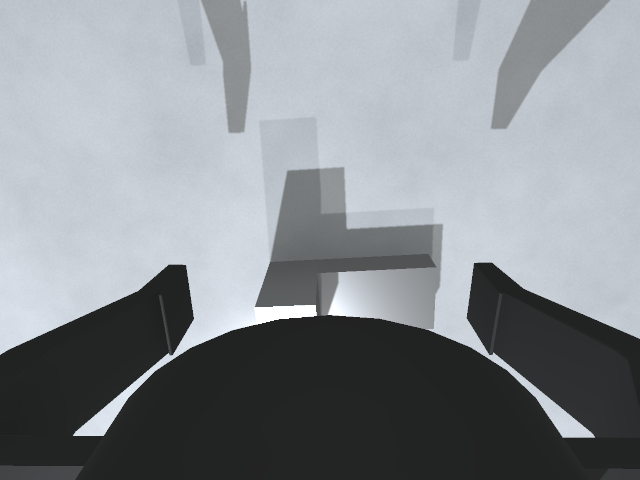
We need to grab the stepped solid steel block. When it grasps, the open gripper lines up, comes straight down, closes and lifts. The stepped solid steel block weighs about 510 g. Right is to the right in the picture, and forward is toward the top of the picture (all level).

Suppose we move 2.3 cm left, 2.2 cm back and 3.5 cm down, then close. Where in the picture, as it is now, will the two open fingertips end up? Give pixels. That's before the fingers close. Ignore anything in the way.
[170, 298] and [385, 297]

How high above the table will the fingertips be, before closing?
2.2 cm

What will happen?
It's held firmly, and lifts cleanly.
